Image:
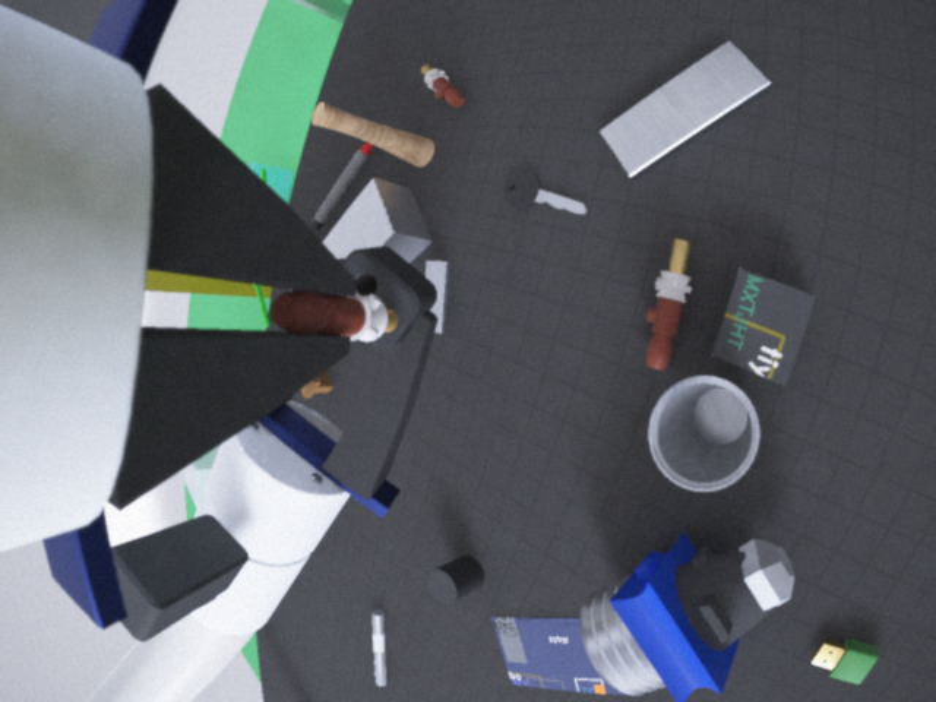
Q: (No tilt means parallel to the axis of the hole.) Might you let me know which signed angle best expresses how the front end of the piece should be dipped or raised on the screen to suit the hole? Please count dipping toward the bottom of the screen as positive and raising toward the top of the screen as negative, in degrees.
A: -14°
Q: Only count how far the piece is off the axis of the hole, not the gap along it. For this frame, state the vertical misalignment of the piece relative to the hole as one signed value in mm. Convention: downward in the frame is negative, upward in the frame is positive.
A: -13.7 mm
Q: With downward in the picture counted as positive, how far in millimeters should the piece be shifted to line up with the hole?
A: -13.7 mm
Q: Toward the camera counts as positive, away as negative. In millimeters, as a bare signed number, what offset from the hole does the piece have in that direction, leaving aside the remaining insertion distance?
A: 4.4
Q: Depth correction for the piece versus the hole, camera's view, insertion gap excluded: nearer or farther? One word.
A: farther
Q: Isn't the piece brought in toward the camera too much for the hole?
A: Yes
